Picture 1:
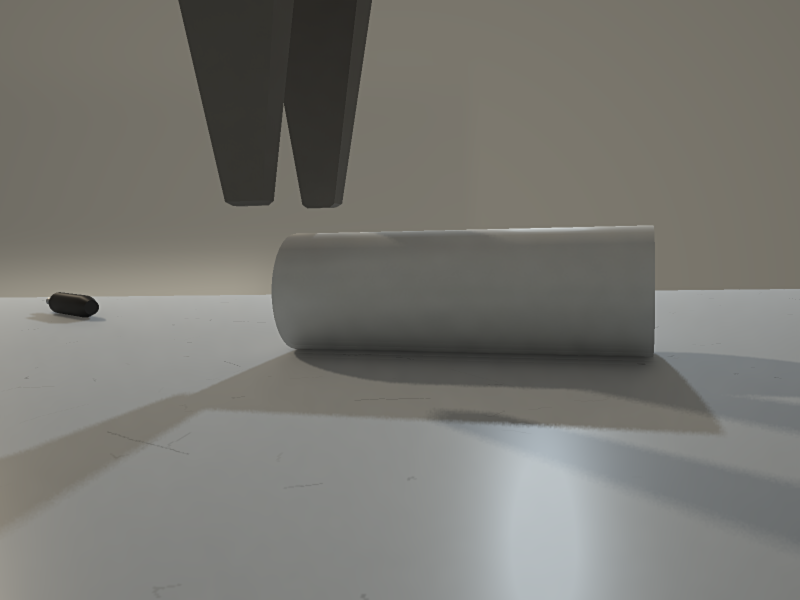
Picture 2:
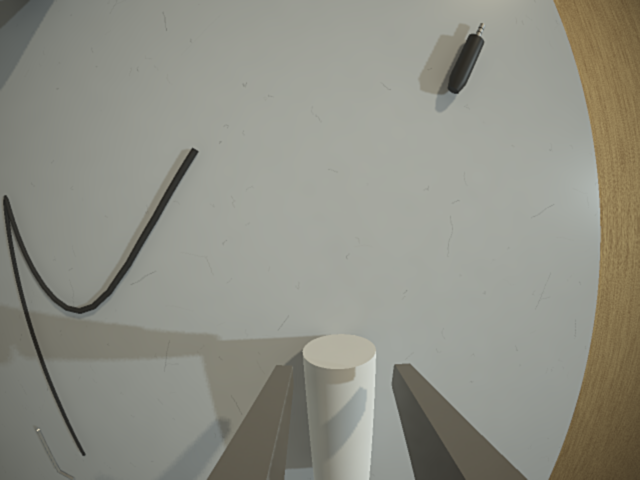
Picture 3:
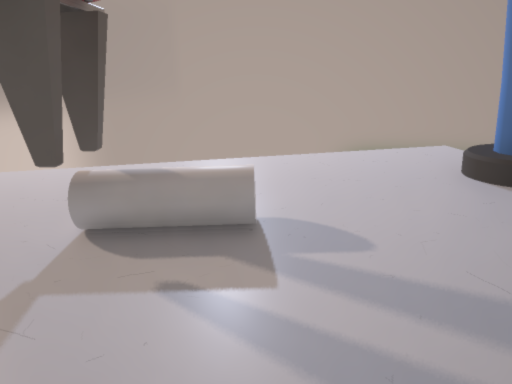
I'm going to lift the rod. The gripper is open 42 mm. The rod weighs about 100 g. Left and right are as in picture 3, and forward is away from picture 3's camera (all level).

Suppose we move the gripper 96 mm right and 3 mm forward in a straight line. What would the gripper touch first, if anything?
Nothing
